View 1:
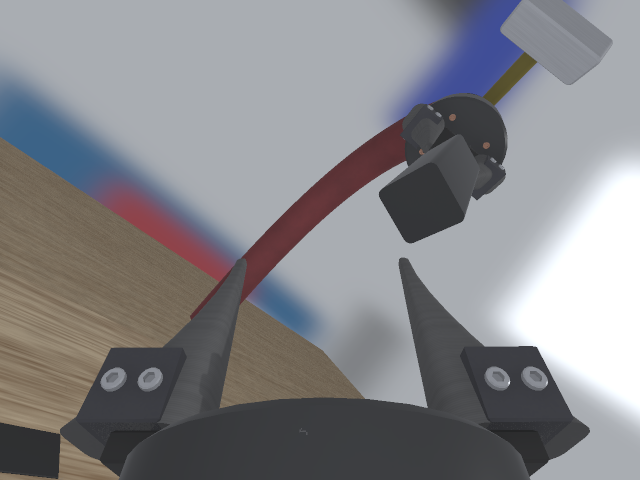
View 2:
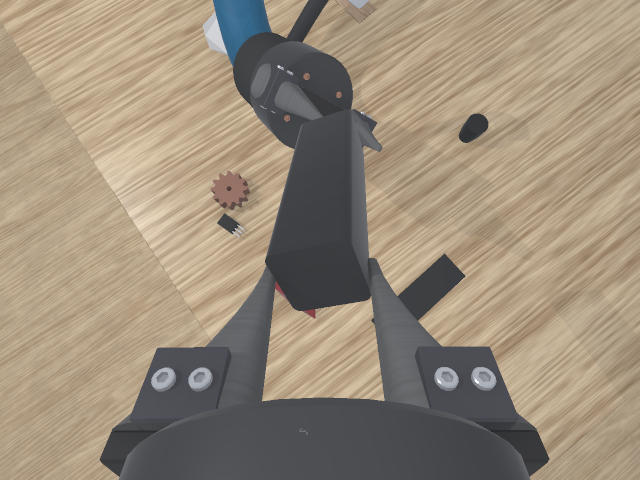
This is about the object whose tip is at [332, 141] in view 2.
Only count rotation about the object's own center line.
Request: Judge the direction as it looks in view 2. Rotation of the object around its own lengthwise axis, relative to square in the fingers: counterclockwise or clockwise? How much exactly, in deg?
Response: 19 degrees counterclockwise
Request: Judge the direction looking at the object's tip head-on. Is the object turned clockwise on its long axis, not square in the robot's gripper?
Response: Yes
